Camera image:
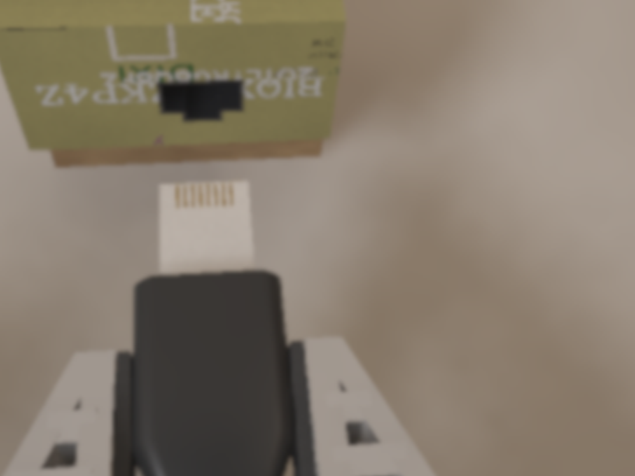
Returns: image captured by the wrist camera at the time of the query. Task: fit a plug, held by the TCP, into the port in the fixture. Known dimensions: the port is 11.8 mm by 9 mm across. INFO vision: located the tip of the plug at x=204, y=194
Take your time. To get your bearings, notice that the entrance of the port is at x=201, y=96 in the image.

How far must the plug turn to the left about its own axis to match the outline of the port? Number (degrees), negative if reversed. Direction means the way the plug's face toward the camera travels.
1
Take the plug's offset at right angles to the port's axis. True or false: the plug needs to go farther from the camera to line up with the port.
True
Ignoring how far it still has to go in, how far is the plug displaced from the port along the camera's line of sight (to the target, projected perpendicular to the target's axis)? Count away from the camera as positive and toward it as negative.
-4 mm
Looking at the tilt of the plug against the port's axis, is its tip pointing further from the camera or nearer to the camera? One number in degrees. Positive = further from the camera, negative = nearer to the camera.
0
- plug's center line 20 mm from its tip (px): x=210, y=331
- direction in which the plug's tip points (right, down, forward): [-0.11, -0.83, 0.54]
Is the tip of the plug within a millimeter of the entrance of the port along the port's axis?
no
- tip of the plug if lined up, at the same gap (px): x=205, y=209
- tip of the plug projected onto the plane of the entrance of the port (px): x=200, y=80
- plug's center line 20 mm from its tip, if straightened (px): x=208, y=332
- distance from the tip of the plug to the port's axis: 4 mm
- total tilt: 1 deg
